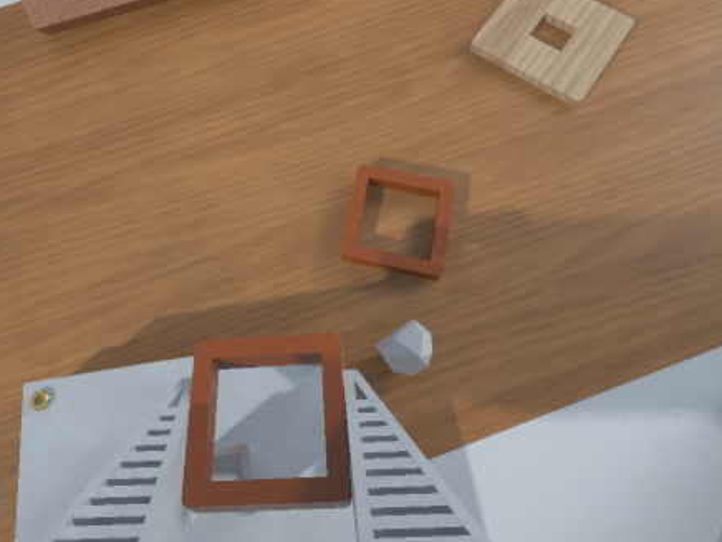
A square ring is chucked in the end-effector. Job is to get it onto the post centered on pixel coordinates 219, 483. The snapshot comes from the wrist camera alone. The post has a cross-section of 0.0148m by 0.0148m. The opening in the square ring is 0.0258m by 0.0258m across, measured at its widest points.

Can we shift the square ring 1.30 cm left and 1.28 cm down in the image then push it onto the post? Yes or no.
No. Tilt the square ring's back end 3° right and 15° down in the image, pivoting on its leading end. Twist it 6° counterclockwise, as seen from its back end. Then make that move, and guide it straight on.
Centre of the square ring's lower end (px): x=270, y=422
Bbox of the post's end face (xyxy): [193, 452, 246, 515]
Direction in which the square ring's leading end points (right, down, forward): [0.13, 0.65, 0.75]
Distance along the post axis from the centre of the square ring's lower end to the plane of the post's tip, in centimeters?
Hard to tell from nearly end-on: roughly 0.00 to 1.70 cm. A look from the side would help.
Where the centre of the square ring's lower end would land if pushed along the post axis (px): x=274, y=423
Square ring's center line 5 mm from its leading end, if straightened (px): x=268, y=422
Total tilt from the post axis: 15°
